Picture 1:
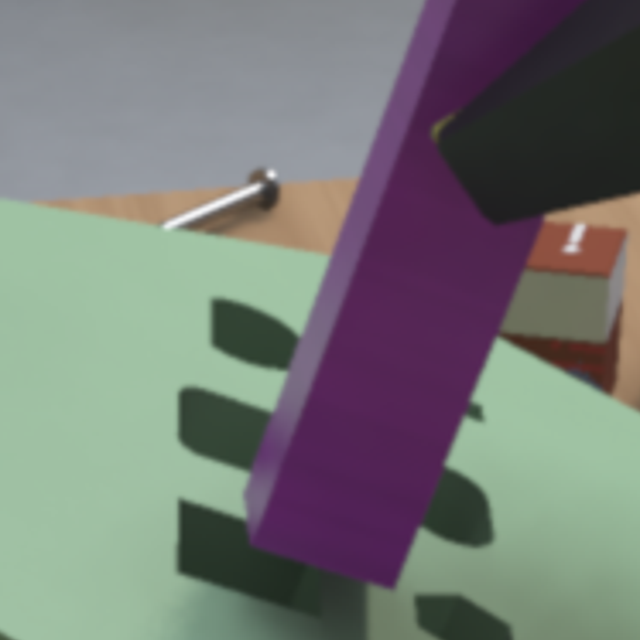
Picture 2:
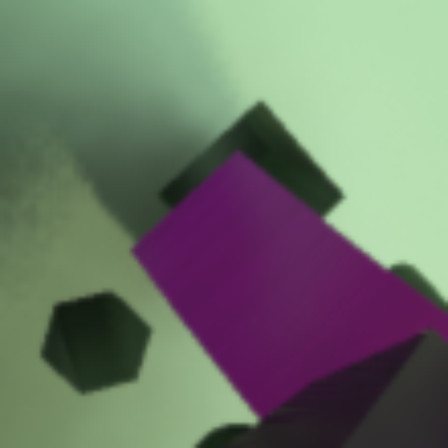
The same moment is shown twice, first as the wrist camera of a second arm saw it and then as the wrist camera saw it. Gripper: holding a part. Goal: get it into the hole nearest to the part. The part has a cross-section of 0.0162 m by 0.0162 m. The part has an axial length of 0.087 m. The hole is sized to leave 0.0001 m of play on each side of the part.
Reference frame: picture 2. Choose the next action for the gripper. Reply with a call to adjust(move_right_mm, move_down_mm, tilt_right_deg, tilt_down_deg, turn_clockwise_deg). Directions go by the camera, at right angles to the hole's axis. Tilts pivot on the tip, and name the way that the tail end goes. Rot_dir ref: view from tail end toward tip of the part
adjust(4.6, -4.5, -6, -7, -1)
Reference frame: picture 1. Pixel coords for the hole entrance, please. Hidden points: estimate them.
(248, 557)
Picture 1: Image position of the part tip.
(317, 541)
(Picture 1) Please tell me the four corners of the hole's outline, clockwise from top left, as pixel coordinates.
(178, 497), (317, 542), (321, 619), (176, 573)
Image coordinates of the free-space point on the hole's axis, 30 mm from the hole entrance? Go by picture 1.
(349, 317)
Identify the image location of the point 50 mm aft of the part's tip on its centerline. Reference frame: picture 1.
(489, 96)
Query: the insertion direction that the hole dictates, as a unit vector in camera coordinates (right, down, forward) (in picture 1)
[-0.36, 0.74, 0.56]
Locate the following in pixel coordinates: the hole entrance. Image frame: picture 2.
(254, 196)
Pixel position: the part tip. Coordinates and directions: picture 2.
(227, 246)
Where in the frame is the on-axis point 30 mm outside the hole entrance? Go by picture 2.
(354, 275)
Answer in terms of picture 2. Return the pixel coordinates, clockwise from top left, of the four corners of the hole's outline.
(156, 194), (260, 98), (346, 196), (248, 290)
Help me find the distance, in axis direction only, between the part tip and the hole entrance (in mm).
4.1 mm
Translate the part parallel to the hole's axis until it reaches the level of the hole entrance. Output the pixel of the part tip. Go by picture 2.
(217, 236)
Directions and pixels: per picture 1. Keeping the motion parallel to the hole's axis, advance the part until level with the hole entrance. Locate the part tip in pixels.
(303, 572)
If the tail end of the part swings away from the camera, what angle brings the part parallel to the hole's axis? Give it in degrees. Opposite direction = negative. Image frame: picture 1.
-10
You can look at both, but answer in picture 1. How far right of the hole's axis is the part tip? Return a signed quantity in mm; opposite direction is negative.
6.1
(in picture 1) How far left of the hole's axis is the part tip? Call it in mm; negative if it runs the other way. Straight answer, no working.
-6.1
